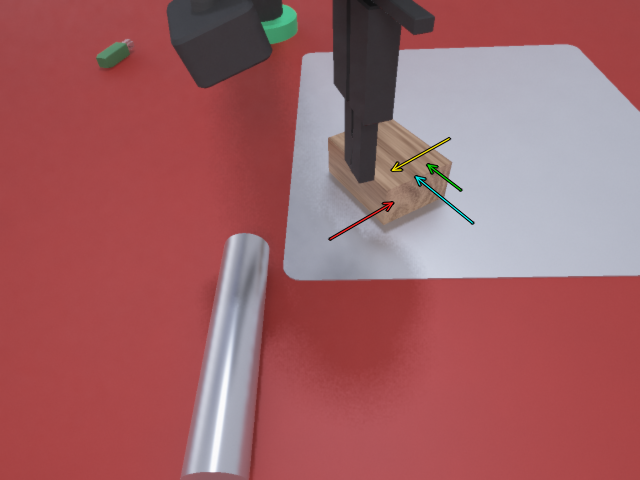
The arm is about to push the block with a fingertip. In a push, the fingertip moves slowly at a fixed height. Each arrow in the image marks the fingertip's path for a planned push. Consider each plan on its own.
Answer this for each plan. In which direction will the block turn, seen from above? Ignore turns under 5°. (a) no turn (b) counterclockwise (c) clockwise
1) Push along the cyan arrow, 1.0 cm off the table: b
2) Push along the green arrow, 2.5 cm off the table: b
